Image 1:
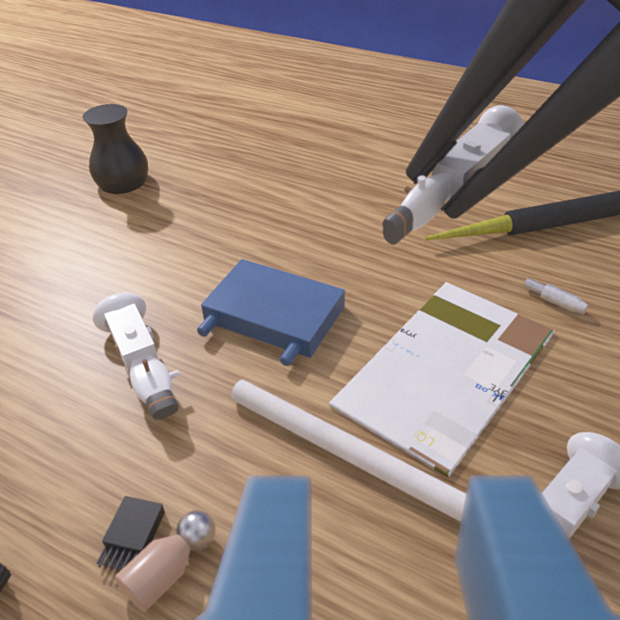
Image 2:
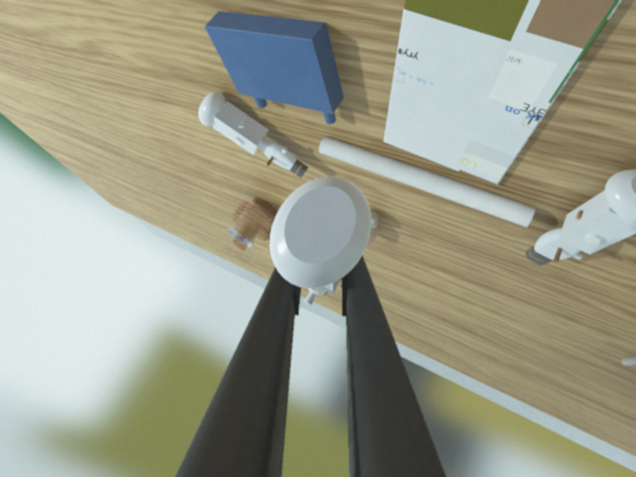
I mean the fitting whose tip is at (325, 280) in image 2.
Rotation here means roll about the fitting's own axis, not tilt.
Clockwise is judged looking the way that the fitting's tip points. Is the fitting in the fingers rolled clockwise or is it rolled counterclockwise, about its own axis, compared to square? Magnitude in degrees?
Clockwise, 28°
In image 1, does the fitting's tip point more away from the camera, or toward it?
Toward
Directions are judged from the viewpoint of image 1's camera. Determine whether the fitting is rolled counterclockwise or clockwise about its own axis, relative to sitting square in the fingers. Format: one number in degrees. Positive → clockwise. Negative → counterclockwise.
-28
